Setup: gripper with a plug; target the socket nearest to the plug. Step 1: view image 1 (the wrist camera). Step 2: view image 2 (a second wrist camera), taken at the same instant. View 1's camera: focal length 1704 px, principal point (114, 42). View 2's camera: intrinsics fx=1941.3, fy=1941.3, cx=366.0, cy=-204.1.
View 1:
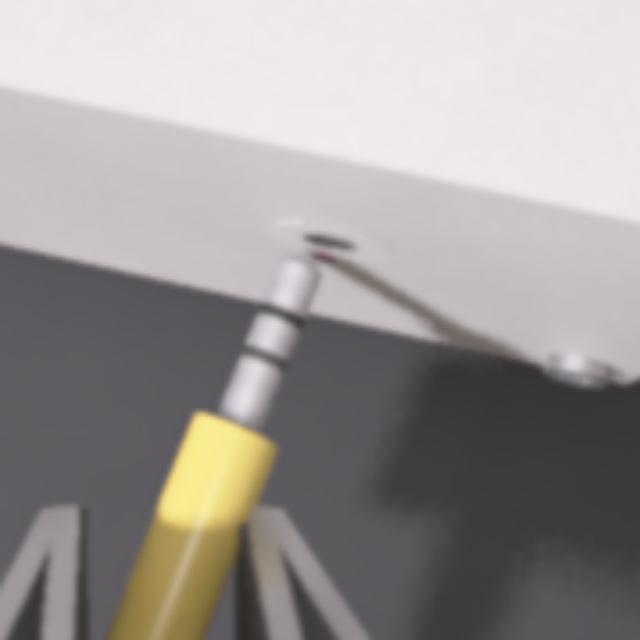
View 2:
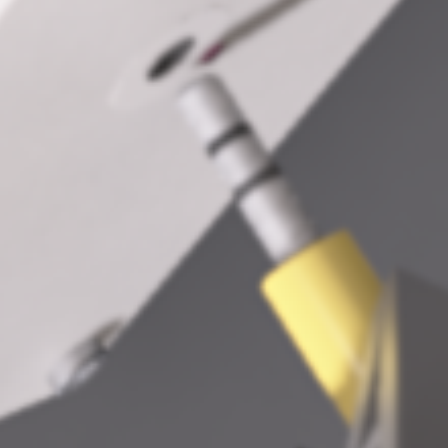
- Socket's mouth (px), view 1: (329, 242)
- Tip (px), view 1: (303, 261)
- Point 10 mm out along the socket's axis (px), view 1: (303, 371)
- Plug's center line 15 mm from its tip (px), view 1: (231, 443)
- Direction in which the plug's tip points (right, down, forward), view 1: [0.39, -0.88, 0.28]
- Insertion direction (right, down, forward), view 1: [0.23, -0.92, 0.30]
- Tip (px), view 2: (194, 83)
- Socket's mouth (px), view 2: (170, 58)
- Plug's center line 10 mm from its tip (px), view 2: (272, 207)
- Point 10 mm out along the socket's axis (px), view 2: (266, 168)
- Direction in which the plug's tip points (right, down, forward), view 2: [-0.55, -0.78, 0.30]
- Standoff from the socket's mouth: 1.3 mm
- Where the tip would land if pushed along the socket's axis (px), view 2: (182, 70)
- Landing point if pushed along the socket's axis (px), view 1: (306, 245)

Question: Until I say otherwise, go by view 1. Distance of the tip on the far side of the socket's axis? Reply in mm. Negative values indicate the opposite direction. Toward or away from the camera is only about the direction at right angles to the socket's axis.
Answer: 3.0

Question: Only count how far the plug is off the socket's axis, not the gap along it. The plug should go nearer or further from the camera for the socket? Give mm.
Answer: Nearer, 3.0 mm.

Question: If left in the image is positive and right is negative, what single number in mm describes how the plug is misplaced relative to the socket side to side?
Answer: +1.7 mm

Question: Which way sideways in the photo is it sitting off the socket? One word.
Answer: left

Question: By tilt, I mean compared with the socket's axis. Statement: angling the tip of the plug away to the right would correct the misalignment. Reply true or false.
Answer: false

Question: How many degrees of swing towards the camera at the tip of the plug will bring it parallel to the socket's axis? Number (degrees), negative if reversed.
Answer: 0

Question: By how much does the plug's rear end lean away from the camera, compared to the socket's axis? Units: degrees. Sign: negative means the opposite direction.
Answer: 0
